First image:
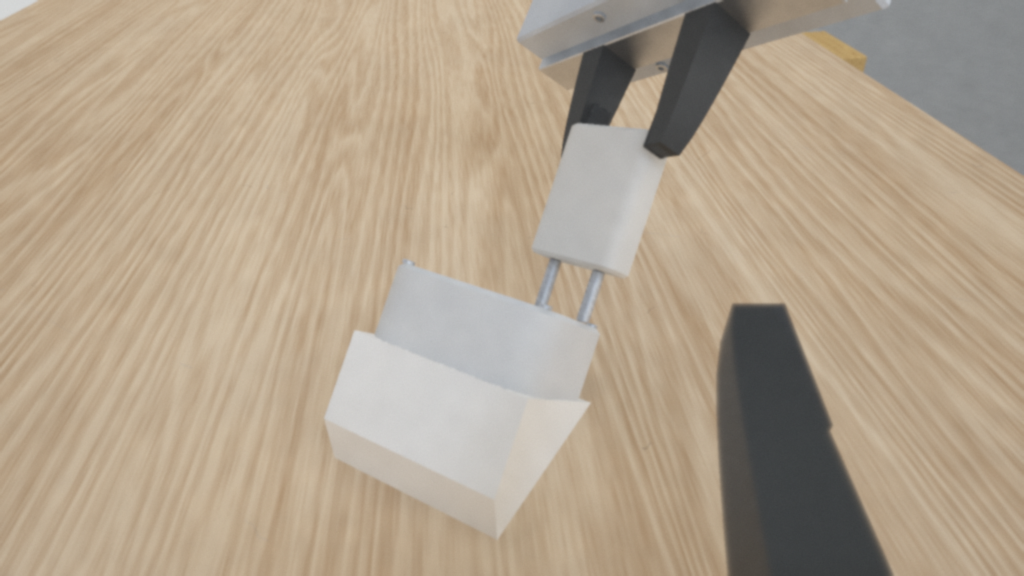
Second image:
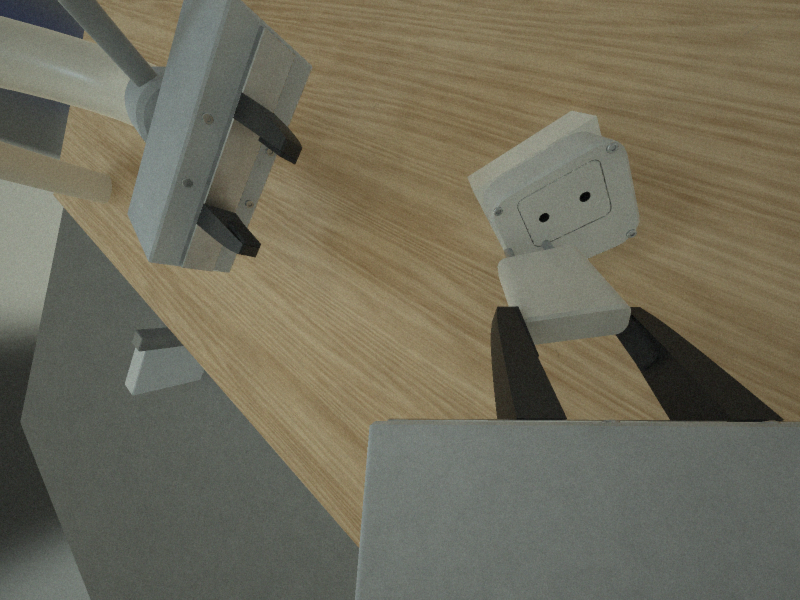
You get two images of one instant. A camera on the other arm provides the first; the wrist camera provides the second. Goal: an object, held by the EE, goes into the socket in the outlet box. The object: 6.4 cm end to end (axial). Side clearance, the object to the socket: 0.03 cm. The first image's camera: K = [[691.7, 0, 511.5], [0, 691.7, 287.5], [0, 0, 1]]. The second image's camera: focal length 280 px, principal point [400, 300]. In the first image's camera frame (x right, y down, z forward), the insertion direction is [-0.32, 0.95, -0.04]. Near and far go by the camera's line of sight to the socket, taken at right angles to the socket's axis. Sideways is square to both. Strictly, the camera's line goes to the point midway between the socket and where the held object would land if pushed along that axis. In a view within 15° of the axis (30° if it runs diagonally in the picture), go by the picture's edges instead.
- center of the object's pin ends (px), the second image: [526, 247]
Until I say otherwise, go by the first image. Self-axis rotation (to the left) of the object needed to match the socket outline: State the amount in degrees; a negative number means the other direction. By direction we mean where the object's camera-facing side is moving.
-17
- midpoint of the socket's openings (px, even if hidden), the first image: [489, 292]
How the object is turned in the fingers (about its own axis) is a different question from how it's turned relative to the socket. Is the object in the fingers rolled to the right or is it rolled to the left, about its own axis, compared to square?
right
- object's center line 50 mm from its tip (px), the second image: [559, 303]
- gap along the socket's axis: 0.4 mm
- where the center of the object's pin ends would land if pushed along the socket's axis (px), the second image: [526, 246]
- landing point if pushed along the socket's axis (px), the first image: [560, 316]
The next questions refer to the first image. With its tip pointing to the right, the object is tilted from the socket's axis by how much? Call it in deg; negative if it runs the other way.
0
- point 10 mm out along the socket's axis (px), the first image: [499, 263]
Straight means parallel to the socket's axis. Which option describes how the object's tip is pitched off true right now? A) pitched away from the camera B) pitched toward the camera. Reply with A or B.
A
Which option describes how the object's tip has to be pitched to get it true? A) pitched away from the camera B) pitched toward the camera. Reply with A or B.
B
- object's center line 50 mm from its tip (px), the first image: [607, 173]
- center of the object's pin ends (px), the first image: [560, 314]
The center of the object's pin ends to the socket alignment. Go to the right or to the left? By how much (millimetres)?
left, 25.0 mm
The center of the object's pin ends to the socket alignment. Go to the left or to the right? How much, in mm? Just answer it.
left, 25.0 mm
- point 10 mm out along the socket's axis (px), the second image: [572, 215]
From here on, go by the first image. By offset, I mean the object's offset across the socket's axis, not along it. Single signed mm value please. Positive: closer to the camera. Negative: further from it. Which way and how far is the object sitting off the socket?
-1.0
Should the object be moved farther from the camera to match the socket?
No
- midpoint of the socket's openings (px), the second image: [564, 207]
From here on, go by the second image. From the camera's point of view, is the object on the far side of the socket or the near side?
The far side
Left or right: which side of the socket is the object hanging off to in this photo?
left
